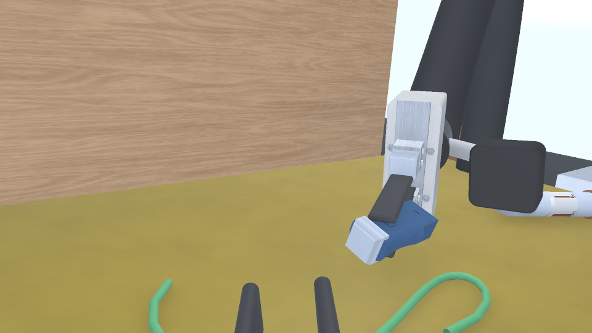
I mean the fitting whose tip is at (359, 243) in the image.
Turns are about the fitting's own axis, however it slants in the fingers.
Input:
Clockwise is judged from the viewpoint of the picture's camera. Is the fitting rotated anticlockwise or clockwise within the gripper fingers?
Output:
clockwise
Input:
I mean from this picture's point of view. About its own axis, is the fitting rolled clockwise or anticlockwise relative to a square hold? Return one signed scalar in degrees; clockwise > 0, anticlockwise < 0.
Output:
18
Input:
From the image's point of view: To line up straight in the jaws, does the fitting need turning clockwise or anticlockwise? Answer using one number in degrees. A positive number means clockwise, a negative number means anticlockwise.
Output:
-18
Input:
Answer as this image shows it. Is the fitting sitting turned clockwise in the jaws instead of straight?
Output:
yes
